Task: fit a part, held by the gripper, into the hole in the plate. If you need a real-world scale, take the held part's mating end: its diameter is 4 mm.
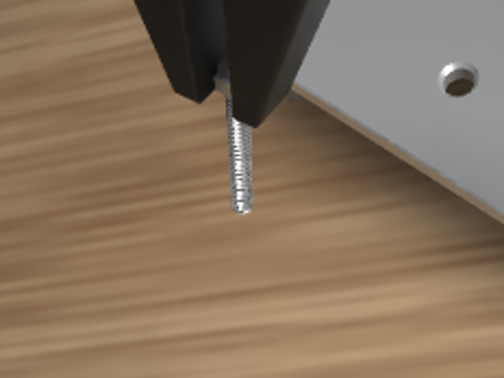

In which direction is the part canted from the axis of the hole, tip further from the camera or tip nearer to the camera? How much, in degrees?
nearer, 10°

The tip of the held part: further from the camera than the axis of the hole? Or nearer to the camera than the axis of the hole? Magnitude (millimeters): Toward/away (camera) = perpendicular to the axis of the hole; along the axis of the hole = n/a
nearer, 8 mm

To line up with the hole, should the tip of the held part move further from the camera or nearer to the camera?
further

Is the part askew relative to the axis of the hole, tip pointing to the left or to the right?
left

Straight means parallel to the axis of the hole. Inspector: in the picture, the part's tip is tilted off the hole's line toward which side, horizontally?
Left

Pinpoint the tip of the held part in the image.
[242, 206]

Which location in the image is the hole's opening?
[458, 79]

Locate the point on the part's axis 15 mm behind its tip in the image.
[239, 145]

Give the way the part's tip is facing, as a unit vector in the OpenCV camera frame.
[0.03, 0.50, 0.87]

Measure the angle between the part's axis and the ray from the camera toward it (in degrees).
42°

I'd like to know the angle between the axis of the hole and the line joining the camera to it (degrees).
34°

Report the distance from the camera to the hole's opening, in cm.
17.8 cm

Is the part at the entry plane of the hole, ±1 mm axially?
yes

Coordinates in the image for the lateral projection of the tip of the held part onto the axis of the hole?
[458, 77]

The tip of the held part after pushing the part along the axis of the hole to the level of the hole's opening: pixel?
[243, 208]
